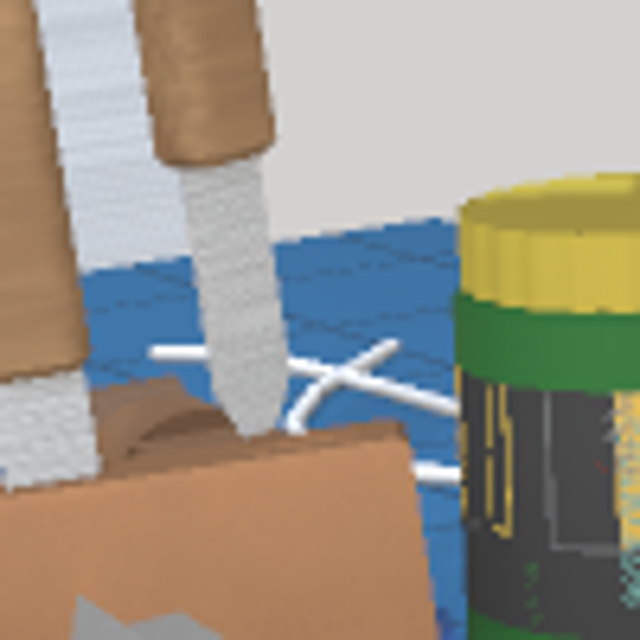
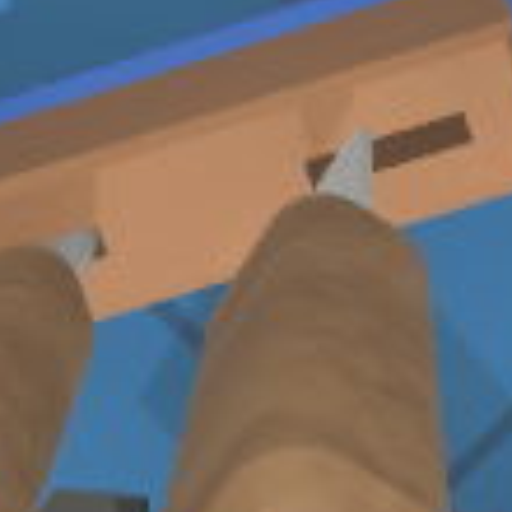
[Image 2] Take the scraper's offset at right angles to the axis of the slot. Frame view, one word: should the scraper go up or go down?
up
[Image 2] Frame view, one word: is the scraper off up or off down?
down
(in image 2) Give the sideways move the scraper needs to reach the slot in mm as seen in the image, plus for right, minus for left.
+6.2 mm
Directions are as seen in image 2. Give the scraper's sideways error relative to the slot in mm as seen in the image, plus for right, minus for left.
-6.2 mm
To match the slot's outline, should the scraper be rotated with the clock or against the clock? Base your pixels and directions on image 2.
with
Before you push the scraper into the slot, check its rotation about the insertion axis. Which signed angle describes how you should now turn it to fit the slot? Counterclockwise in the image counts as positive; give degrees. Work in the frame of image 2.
-40°
